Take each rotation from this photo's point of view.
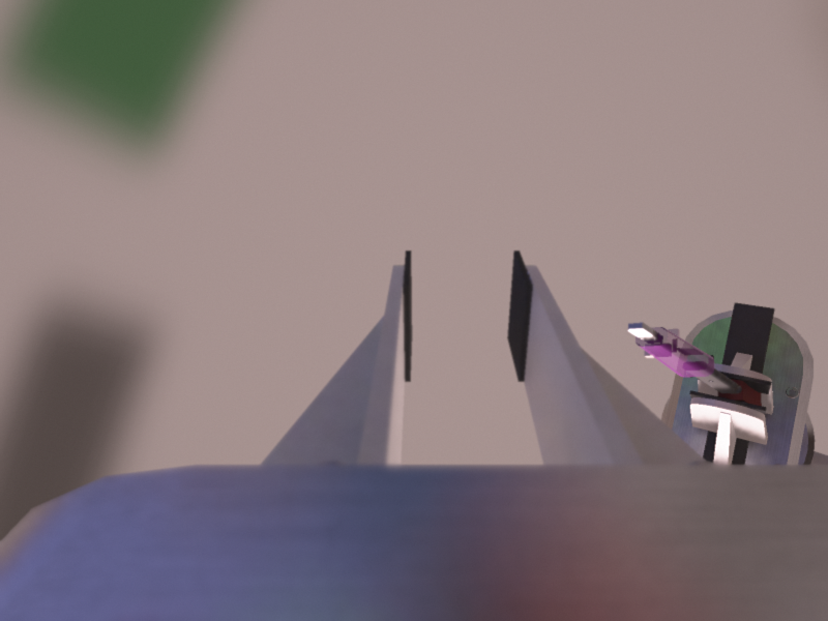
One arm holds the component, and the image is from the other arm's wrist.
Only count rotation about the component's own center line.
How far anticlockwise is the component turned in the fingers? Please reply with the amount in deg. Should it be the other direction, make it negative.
11
